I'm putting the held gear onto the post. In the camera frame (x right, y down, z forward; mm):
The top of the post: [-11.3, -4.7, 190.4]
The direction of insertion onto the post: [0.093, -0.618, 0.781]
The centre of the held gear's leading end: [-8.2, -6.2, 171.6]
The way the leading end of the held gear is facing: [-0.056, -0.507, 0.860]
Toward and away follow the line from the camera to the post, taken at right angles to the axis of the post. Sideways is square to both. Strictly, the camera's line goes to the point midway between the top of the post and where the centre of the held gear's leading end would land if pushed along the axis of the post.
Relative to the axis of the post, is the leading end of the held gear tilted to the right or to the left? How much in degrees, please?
Left, 6.6°
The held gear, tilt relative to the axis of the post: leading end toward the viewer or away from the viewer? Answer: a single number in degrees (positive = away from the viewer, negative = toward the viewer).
9.5
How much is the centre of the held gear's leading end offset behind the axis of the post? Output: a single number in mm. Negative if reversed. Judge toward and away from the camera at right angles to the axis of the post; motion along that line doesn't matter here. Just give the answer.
-13.4
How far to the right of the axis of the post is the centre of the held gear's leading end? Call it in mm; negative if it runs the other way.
1.5
